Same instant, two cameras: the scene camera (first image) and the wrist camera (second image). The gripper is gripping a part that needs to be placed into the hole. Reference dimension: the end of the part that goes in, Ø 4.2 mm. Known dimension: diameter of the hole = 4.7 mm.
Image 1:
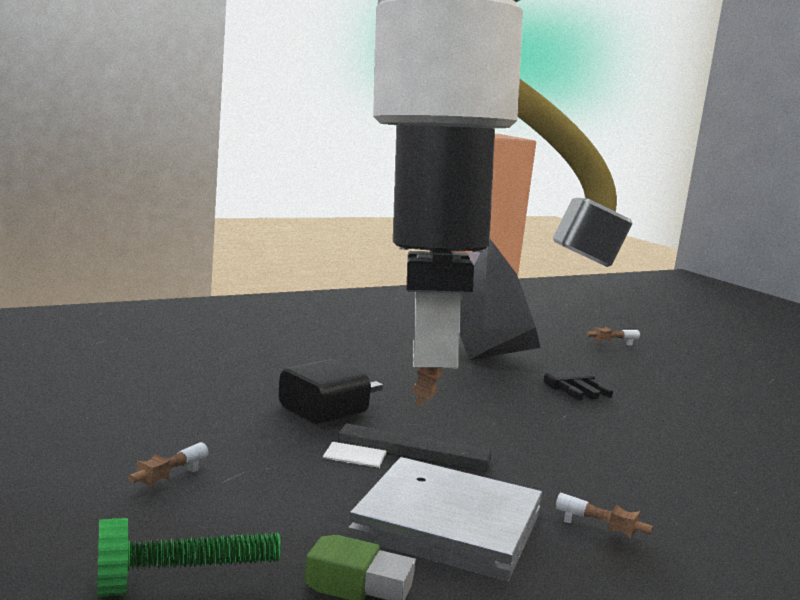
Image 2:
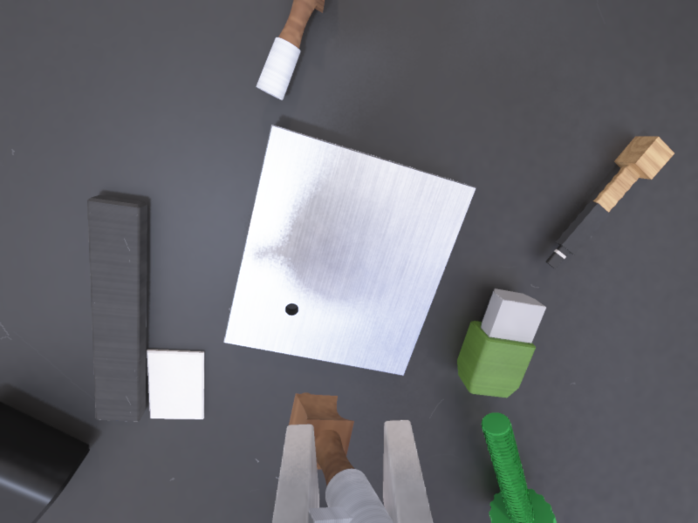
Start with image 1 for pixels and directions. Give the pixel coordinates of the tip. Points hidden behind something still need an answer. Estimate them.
[419, 403]
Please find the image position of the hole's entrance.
[421, 479]
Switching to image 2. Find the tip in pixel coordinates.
[304, 400]
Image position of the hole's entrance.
[291, 309]
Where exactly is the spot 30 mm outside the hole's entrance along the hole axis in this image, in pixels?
[288, 358]
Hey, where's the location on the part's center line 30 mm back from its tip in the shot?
[342, 481]
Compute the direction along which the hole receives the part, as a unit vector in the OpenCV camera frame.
[-0.12, -0.32, 0.94]
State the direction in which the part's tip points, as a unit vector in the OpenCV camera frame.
[-0.34, -0.12, 0.93]
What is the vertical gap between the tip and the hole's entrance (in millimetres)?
40.8 mm
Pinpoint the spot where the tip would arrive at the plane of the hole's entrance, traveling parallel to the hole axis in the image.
[304, 322]
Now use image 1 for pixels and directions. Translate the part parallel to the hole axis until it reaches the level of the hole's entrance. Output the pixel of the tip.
[410, 481]
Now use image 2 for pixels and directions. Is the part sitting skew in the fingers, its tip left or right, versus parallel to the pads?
left
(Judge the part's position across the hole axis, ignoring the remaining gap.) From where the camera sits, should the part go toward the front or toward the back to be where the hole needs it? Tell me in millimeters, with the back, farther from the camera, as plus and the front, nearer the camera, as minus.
-4.9 mm
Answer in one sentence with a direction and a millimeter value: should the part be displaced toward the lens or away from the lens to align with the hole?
It should be displaced 4.9 mm toward the lens.
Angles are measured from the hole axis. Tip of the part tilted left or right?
Left
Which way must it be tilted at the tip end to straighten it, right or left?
right
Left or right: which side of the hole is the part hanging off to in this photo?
right
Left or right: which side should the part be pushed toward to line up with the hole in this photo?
left
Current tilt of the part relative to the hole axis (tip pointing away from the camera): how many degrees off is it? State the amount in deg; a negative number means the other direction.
12
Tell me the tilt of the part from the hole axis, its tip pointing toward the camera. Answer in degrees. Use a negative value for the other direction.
-12
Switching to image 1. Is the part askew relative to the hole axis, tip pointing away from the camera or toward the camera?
away
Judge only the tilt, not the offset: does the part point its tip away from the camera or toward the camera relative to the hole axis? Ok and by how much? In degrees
away, 13°
